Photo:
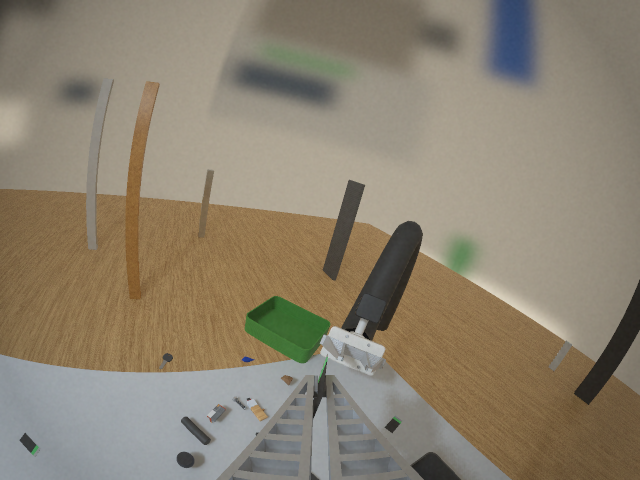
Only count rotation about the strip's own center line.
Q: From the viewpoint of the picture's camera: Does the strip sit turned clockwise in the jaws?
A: Yes
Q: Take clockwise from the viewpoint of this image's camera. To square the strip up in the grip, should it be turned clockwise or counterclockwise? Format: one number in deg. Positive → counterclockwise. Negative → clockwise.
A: 17
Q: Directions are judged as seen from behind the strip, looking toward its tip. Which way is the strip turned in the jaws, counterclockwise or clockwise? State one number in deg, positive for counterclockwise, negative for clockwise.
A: -17
